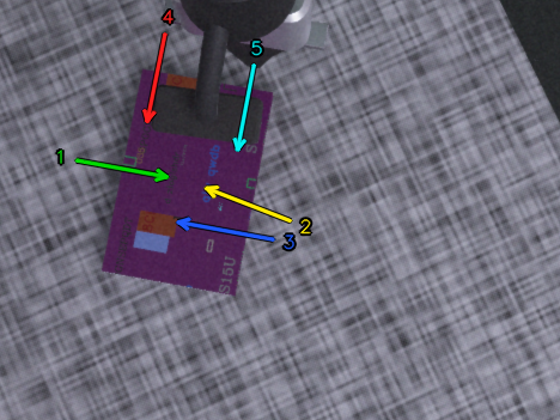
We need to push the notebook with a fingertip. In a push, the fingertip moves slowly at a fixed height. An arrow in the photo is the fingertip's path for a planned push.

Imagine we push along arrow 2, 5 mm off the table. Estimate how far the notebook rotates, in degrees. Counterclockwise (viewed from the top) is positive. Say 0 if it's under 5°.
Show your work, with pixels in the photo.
The push goes from (290, 220) to (206, 188).
In the photo, it goes mostly left.
The center of mass is at (188, 182).
The push's line passes through the center of mass.
Pushing left, through the center of mass, slides it with almost no turn.
Answer: 0
